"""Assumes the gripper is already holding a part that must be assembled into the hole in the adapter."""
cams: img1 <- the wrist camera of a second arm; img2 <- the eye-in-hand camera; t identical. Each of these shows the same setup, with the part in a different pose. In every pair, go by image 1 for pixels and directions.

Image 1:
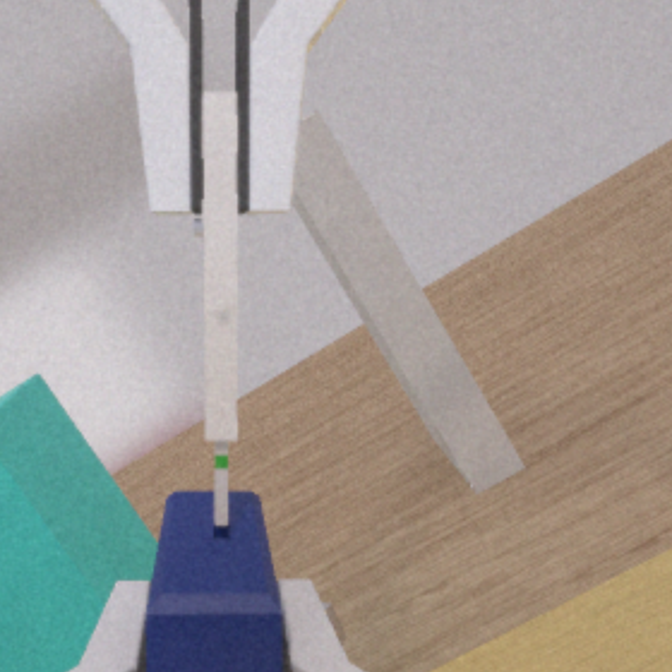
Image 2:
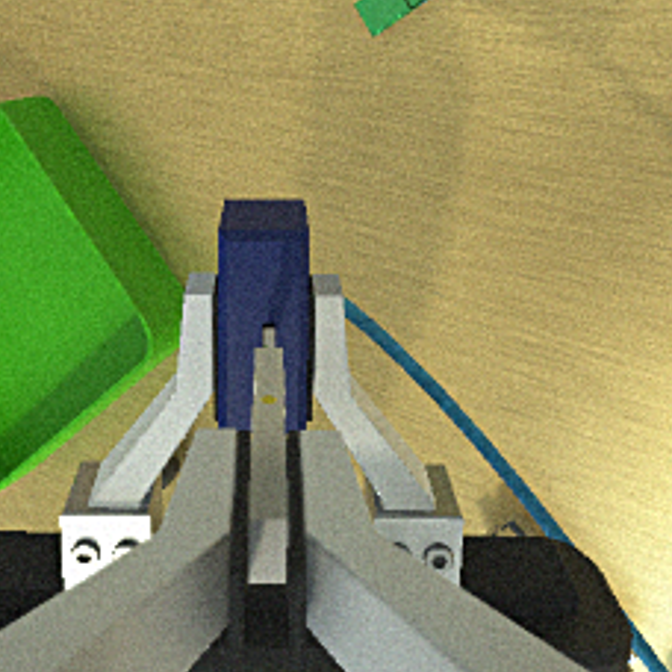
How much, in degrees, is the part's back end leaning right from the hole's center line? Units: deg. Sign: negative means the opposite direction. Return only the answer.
0.0

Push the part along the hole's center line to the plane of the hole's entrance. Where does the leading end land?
(221, 532)

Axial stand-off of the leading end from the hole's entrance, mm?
2 mm

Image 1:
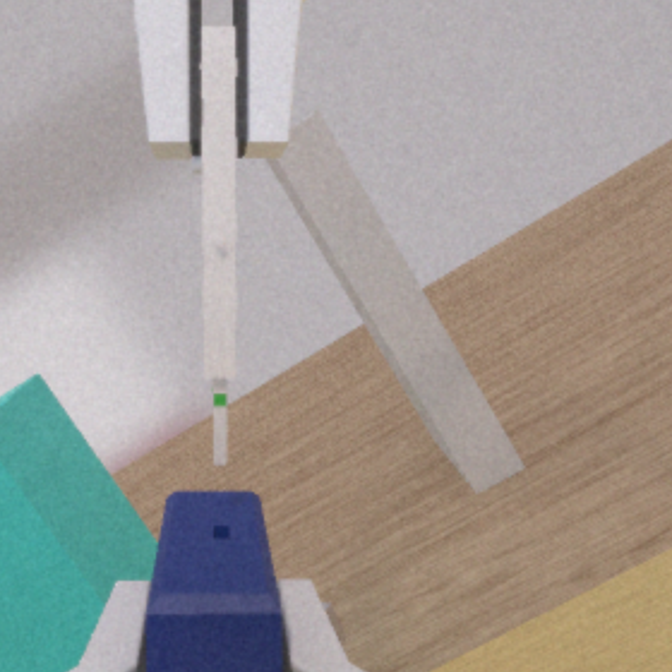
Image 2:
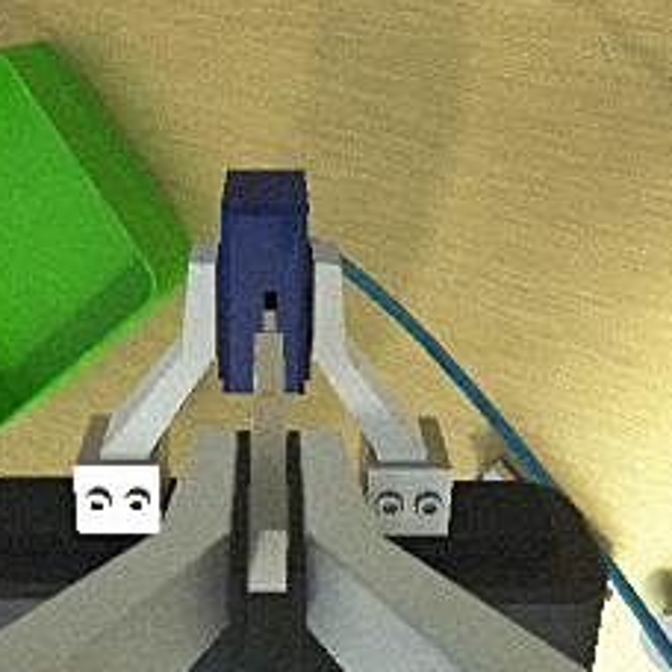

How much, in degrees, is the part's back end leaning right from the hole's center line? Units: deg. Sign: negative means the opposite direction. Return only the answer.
0.0

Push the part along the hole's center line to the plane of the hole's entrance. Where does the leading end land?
(220, 527)

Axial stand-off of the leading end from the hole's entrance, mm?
10 mm
